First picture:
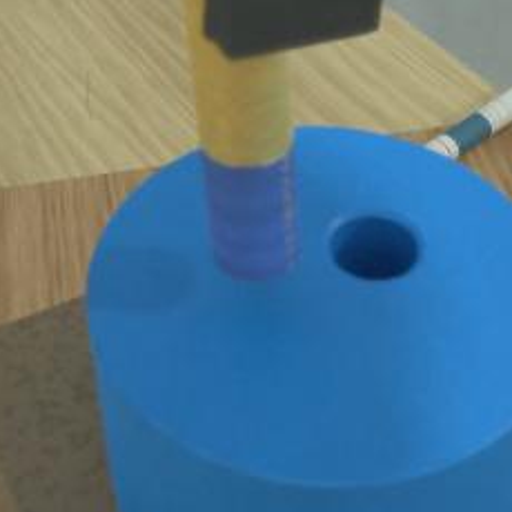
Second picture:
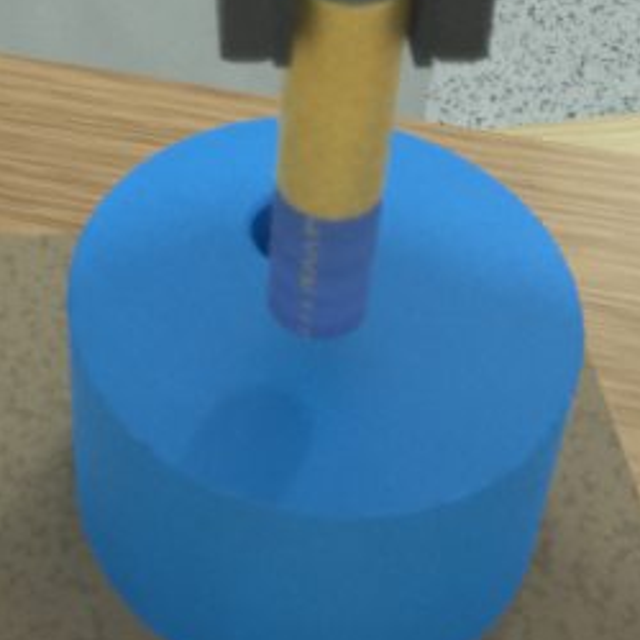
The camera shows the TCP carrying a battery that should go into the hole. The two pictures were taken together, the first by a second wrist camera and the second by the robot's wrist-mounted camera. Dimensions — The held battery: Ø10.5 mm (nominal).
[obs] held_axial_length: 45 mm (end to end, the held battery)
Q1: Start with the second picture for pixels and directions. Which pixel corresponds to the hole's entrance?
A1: [297, 228]

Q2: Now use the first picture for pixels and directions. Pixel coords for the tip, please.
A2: [255, 251]

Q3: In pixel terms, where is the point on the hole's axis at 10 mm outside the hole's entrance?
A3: [374, 183]

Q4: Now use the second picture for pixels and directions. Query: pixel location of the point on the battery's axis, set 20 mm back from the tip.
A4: [331, 165]

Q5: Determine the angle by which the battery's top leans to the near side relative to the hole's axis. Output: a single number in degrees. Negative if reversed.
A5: 1.5

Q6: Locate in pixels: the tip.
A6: [317, 301]

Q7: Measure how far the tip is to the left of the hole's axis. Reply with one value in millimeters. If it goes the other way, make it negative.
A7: -2.8

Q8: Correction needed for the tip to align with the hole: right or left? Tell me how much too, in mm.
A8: 2.8 mm left

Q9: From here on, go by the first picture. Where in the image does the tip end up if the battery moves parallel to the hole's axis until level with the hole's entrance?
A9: [257, 286]

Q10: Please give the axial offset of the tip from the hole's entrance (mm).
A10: 5.8

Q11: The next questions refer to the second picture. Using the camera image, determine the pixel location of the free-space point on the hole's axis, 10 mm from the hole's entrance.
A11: [302, 165]

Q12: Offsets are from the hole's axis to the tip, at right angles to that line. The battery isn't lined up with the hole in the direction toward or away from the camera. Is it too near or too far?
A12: Too near

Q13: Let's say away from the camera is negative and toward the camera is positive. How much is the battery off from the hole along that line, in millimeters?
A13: +15.6 mm

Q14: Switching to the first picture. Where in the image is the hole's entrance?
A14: [373, 243]

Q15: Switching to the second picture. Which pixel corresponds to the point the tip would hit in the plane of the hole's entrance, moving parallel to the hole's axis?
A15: [313, 338]

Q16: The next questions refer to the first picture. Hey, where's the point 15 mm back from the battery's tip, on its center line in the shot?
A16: [247, 156]
